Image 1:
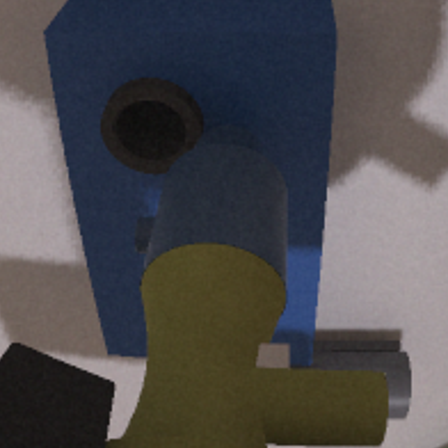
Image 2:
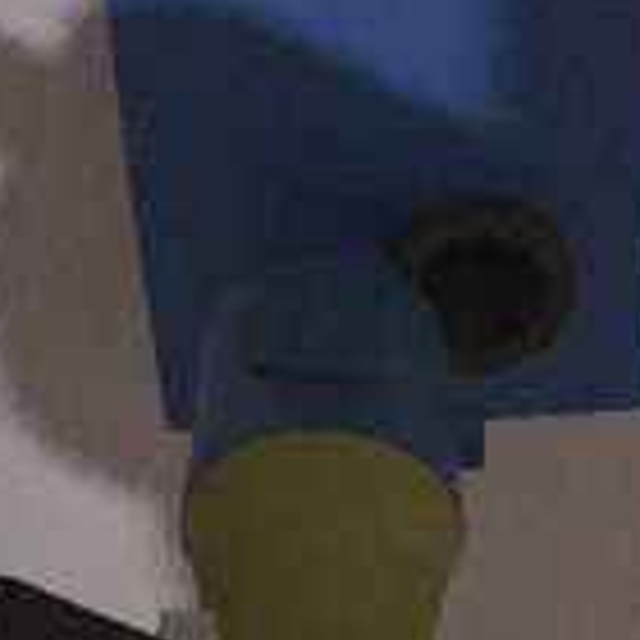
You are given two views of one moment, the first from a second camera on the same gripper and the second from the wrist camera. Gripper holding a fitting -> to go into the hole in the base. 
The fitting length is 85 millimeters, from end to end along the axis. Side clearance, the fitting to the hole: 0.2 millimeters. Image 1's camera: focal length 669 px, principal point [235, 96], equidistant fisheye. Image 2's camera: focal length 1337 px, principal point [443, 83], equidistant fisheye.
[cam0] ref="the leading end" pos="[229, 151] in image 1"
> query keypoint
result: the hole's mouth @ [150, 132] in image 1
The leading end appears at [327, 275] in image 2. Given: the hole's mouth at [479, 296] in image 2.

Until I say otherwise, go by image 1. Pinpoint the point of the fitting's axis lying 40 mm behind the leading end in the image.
[205, 361]
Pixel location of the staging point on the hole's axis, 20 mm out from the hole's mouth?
[124, 216]
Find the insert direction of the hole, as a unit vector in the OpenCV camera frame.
[0.07, -0.50, 0.86]
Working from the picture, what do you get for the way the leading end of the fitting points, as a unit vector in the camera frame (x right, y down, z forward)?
[0.06, -0.50, 0.86]
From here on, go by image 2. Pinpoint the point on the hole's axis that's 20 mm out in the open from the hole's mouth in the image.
[505, 455]
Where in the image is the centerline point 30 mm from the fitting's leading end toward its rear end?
[321, 534]
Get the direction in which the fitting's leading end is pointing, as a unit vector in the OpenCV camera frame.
[-0.06, -0.41, 0.91]
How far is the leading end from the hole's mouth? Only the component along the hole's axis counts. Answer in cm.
0.02 cm
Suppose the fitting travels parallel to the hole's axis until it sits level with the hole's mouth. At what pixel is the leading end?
[327, 274]
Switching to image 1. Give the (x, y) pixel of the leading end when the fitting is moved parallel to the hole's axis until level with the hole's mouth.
[230, 150]
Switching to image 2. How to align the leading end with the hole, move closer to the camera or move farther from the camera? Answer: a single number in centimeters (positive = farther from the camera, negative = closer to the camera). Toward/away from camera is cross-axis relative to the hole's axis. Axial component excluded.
+0.32
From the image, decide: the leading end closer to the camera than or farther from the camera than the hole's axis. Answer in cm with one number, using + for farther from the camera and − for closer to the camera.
-0.32
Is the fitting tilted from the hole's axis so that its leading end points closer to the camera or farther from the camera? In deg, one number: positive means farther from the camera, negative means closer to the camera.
0
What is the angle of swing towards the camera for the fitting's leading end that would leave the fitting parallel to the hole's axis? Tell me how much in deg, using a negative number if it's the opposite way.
0
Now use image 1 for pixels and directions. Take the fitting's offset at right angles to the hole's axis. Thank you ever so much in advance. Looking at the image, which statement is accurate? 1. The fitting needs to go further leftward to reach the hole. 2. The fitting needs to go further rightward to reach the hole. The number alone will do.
1
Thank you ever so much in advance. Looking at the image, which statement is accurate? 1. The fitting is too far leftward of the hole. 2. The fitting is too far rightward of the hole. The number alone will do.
2
